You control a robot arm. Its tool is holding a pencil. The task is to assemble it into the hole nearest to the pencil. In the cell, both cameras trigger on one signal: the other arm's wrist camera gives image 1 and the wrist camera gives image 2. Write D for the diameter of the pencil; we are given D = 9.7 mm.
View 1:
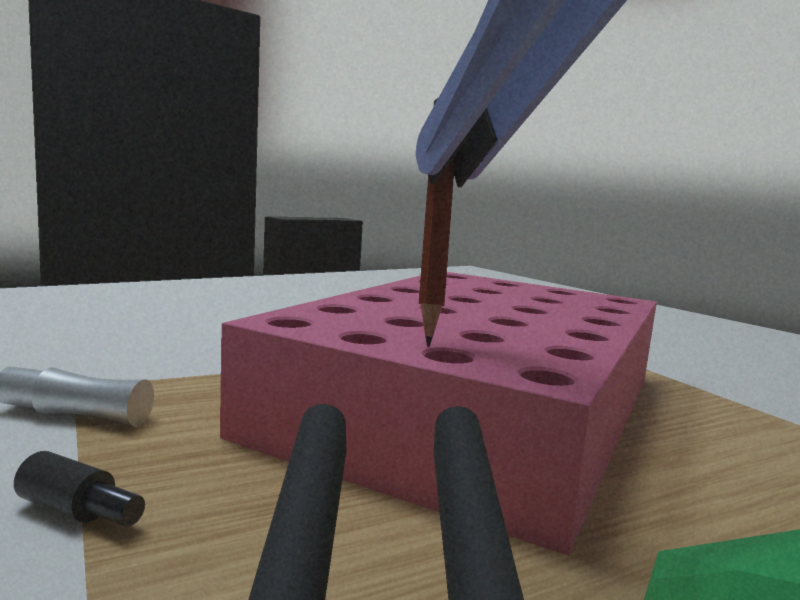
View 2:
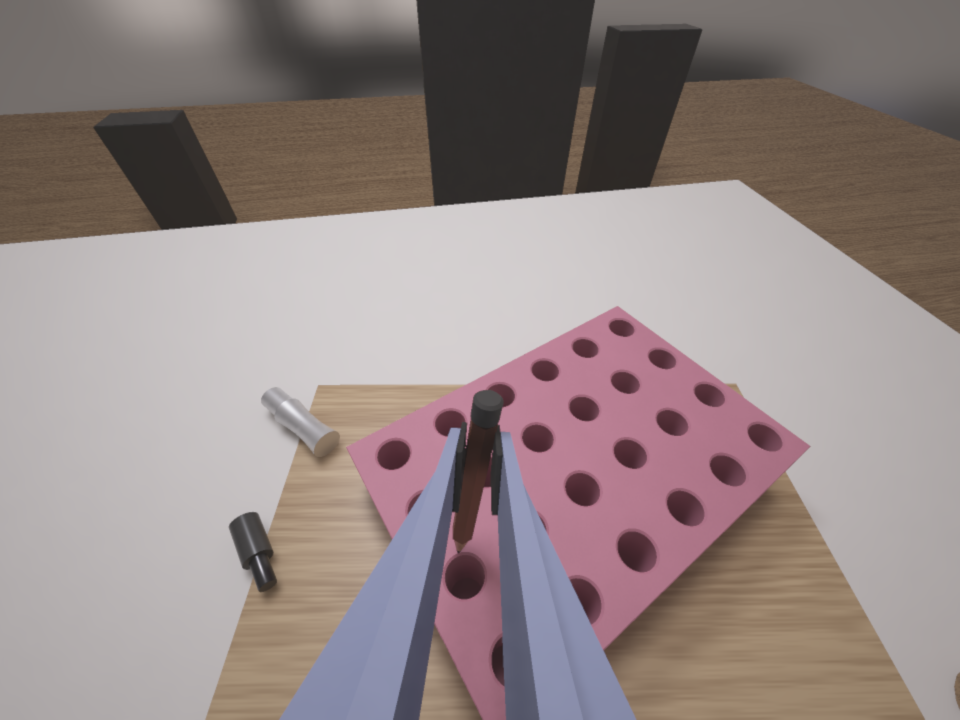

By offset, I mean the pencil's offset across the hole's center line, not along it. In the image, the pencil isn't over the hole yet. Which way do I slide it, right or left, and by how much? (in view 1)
Right, 7.7 mm
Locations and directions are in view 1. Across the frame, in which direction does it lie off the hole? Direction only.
left
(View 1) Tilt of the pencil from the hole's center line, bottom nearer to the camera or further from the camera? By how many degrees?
Nearer, 15°
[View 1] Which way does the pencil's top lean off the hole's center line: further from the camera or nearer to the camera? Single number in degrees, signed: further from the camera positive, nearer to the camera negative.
15
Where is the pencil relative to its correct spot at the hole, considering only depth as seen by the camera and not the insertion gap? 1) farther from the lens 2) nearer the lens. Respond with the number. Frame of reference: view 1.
1
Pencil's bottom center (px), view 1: [428, 346]
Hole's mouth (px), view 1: [449, 355]
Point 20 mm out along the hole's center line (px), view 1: [453, 300]
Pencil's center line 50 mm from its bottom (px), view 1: [438, 212]
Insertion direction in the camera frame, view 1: [-0.07, 0.98, 0.19]
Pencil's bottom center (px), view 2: [458, 552]
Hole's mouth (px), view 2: [464, 575]
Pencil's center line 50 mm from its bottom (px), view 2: [471, 483]
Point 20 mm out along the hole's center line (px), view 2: [463, 563]
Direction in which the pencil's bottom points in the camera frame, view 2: [-0.14, 0.80, 0.58]
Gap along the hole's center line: 0.7 mm
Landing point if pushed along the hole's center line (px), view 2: [458, 553]
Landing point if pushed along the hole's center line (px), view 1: [428, 348]
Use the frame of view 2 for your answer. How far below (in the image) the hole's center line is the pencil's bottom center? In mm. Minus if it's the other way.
-9.3
